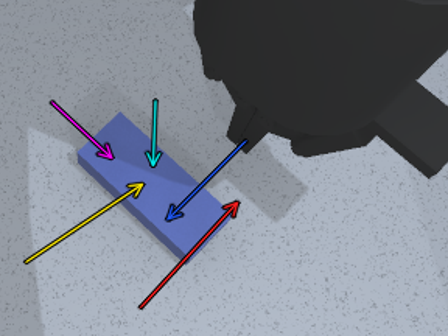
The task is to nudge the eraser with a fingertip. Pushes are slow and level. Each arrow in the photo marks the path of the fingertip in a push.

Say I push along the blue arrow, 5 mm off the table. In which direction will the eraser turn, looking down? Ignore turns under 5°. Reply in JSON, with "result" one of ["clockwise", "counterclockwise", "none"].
{"result": "clockwise"}
